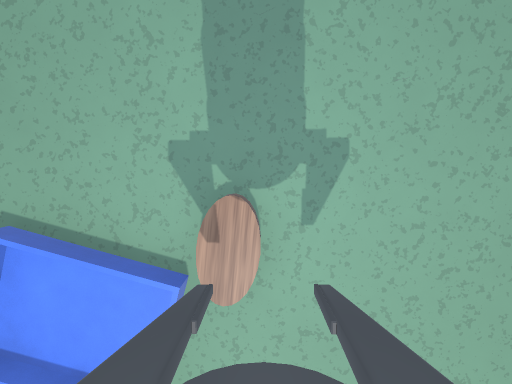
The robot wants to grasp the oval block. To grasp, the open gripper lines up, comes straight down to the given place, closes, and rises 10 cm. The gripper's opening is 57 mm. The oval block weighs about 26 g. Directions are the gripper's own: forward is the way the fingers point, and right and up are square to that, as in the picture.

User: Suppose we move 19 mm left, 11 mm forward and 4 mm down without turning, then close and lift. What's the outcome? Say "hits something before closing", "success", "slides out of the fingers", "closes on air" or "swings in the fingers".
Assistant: closes on air

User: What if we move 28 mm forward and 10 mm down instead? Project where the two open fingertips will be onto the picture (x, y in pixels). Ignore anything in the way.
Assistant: (221, 283) and (304, 283)
